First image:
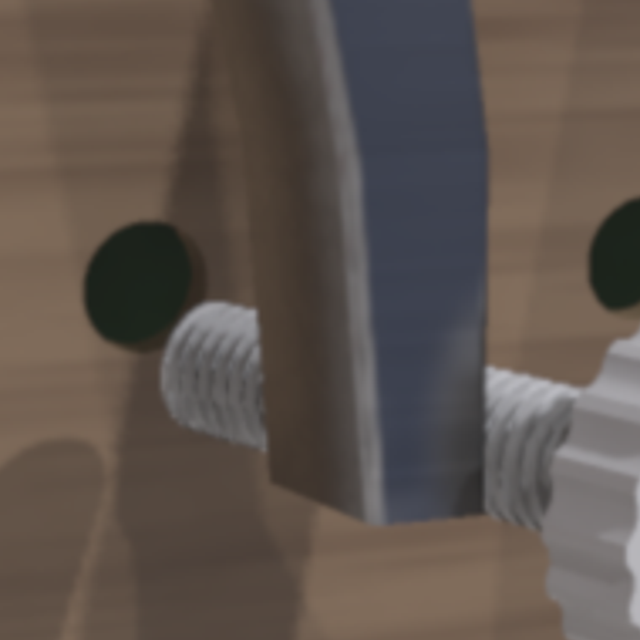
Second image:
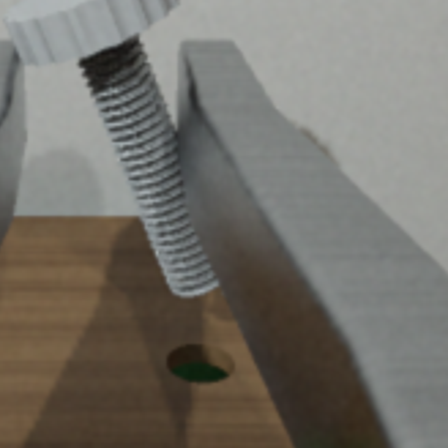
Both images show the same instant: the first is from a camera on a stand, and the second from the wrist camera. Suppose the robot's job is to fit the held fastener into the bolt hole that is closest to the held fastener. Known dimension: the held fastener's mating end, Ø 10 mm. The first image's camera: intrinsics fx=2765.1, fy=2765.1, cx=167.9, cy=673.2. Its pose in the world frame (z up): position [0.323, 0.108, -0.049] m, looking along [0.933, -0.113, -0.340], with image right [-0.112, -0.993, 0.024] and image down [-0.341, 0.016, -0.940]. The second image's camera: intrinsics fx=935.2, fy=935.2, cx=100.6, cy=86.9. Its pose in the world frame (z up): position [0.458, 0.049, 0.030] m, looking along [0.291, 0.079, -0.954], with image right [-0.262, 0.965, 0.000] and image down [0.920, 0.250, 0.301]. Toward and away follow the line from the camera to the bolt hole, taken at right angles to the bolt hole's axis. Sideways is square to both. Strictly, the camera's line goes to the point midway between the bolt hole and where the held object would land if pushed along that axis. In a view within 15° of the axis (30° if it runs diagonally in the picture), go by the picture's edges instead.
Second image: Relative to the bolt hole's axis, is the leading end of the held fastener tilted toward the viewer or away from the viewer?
away

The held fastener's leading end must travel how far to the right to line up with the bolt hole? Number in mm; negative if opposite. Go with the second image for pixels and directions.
0.4
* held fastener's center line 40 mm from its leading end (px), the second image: (105, 42)
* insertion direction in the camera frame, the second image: [0.00, 0.95, 0.30]
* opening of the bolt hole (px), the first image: (145, 287)
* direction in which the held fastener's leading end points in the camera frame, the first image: [-0.68, -0.26, 0.68]
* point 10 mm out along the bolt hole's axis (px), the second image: (202, 305)
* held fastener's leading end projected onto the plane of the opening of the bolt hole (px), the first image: (145, 329)
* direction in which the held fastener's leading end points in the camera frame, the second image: [0.36, 0.89, 0.28]
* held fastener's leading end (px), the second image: (200, 278)
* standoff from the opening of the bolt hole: 12.6 mm
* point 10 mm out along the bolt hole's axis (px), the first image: (193, 314)
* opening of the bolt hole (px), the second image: (200, 363)
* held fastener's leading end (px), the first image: (206, 366)
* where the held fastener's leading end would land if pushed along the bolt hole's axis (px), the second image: (198, 350)

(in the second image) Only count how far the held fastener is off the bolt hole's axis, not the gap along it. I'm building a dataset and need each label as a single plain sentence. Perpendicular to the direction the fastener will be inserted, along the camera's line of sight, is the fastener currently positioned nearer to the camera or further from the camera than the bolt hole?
It is positioned further from the camera.
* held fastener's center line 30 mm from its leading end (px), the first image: (516, 448)

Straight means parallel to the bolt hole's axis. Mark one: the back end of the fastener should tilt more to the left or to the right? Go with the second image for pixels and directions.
right

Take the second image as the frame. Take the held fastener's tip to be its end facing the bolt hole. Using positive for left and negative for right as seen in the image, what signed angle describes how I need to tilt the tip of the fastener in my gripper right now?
21°
